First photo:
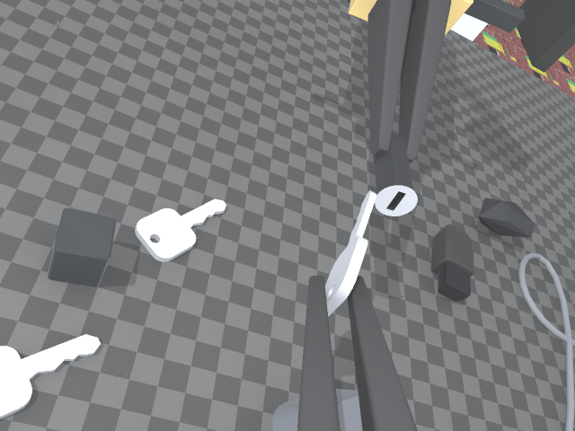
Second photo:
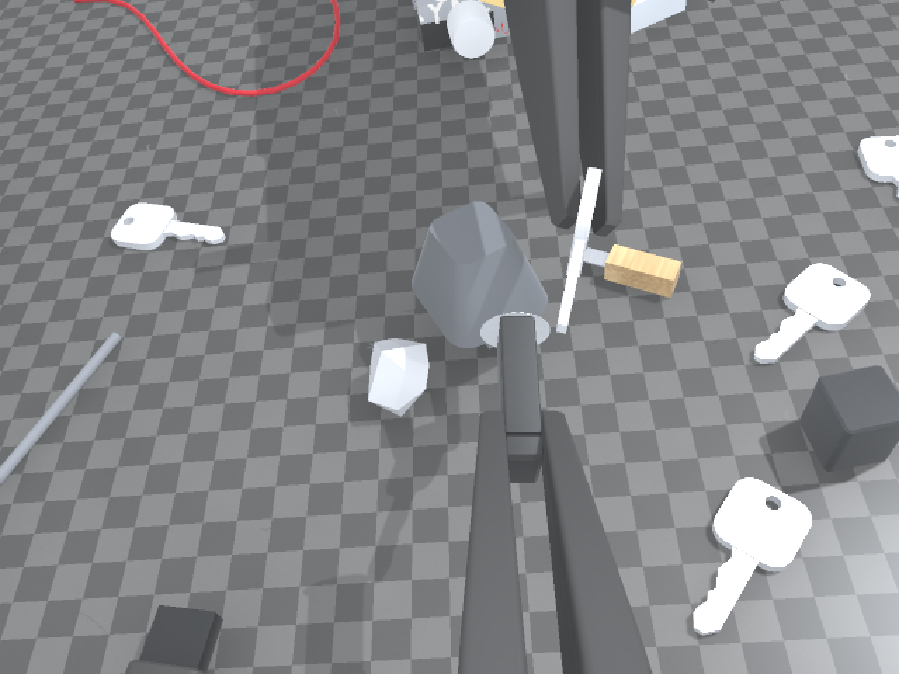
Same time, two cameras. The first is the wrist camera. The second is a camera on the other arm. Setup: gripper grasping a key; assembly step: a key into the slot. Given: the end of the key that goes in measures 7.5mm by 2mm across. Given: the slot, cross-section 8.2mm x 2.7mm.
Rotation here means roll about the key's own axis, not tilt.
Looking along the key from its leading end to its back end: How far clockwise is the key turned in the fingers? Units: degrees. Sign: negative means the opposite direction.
-19
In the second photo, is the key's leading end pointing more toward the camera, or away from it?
toward
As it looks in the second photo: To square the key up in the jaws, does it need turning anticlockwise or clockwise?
clockwise
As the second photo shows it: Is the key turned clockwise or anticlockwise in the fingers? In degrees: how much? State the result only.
19 deg anticlockwise
